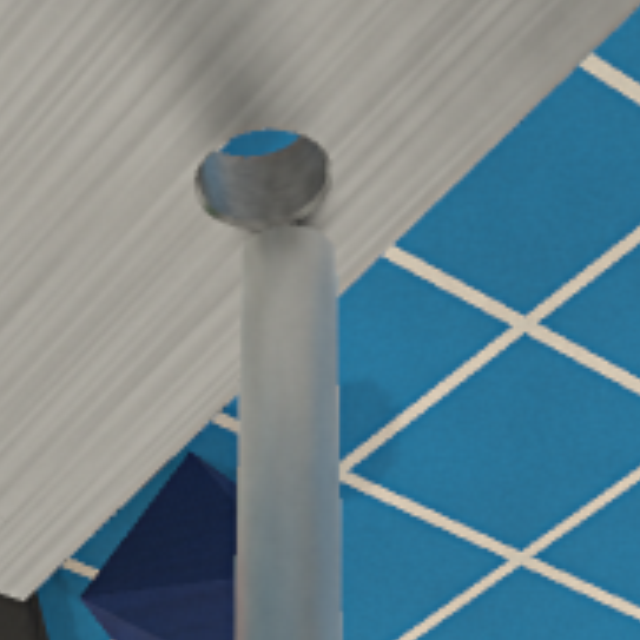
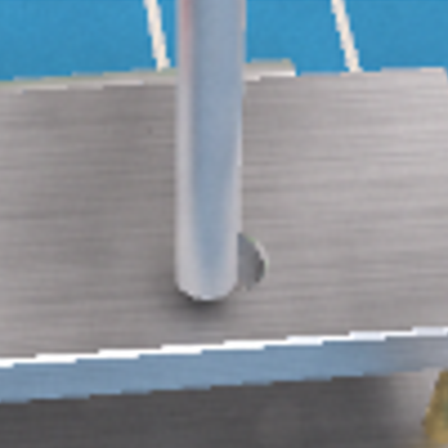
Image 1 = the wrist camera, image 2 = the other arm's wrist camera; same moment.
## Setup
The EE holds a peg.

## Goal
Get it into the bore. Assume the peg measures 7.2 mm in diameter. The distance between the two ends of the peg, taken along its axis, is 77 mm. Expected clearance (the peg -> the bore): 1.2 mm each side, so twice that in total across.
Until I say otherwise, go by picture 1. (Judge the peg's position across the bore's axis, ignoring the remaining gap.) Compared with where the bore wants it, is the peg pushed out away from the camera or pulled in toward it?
Pushed out

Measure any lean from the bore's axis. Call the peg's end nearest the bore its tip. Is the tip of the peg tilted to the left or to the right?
The tip is tilted to the right.

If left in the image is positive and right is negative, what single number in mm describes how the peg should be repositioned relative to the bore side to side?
+1.0 mm

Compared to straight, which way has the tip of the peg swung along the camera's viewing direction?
Toward the camera

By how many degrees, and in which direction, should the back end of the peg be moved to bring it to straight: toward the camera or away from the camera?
2°, toward the camera
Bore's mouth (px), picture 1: [263, 180]
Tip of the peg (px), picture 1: [289, 256]
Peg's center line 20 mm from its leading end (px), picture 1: [288, 472]
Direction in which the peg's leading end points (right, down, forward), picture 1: [0.03, -0.75, 0.66]
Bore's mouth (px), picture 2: [224, 258]
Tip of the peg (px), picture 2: [206, 276]
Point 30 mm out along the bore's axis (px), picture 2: [263, 85]
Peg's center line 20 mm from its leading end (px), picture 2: [208, 157]
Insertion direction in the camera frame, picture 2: [-0.05, 0.68, 0.73]
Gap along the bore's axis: 2.6 mm
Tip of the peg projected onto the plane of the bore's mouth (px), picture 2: [203, 290]
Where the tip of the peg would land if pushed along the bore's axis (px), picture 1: [285, 231]

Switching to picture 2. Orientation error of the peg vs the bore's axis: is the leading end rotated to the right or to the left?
Right

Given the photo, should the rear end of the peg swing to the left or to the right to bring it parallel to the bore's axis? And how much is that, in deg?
7° right
